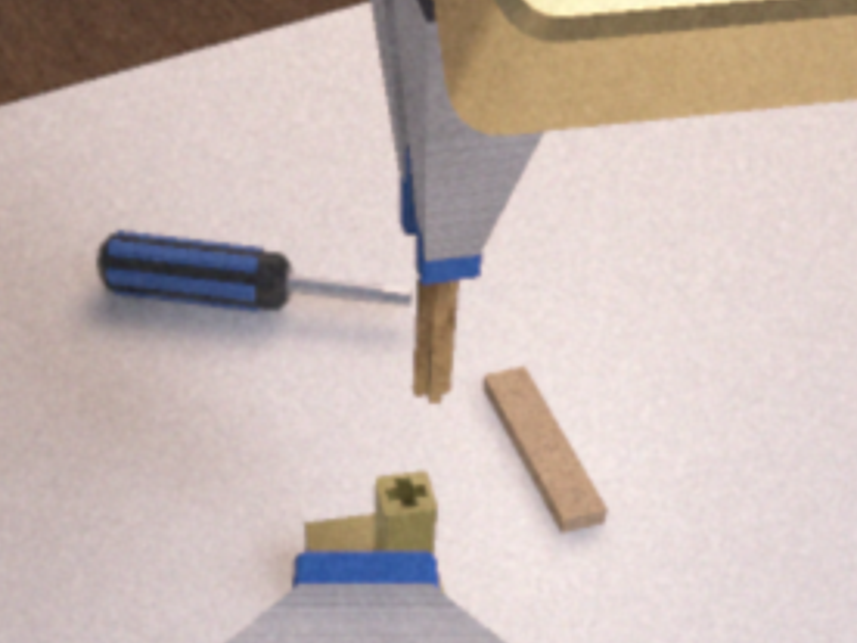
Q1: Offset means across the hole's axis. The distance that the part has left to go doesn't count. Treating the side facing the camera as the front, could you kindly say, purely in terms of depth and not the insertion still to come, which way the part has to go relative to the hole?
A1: Toward the front
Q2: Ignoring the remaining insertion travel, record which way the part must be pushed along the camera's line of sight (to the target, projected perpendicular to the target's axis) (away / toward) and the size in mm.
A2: Toward, 15.9 mm
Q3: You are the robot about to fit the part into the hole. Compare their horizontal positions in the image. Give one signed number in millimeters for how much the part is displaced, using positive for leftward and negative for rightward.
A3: -4.4 mm
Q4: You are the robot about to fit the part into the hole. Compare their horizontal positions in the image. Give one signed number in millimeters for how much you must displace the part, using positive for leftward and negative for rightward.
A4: +4.4 mm
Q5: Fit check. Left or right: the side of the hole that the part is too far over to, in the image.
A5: Right
